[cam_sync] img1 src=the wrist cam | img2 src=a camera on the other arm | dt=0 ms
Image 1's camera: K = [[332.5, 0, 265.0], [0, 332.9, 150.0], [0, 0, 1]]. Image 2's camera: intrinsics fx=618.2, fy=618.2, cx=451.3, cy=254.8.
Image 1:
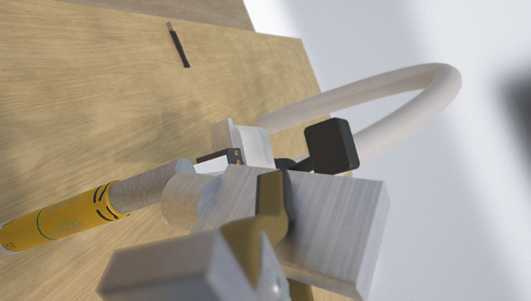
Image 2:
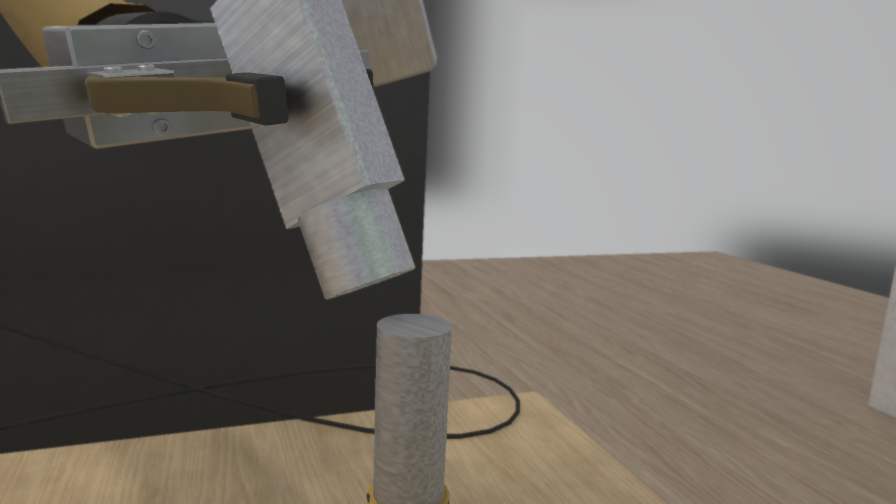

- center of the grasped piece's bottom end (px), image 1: [182, 198]
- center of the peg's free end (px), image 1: [186, 174]
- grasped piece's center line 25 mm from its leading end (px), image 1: [229, 208]
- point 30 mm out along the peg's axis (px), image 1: [243, 154]
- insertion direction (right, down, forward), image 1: [-0.89, 0.31, 0.33]
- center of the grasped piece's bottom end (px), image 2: [371, 283]
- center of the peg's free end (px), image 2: [414, 324]
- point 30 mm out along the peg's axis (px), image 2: [419, 186]
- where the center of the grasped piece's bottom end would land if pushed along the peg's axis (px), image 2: [370, 303]
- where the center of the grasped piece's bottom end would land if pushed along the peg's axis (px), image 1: [173, 201]

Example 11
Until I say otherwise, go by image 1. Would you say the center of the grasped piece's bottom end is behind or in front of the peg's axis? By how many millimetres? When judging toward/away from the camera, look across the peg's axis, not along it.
16.1 mm in front

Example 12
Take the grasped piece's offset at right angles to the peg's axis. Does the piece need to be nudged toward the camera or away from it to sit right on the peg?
Away from it

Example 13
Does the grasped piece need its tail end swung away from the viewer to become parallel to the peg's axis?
yes

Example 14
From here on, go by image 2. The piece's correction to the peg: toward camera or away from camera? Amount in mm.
Toward camera, 15.5 mm.

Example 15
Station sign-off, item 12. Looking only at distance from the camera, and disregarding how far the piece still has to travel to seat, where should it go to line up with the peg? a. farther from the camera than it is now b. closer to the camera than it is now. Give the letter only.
b

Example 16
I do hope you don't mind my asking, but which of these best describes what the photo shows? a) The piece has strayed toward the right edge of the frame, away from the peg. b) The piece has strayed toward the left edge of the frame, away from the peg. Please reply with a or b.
b

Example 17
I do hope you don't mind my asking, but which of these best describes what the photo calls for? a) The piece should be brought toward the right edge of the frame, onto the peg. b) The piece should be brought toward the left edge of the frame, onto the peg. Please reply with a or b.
a
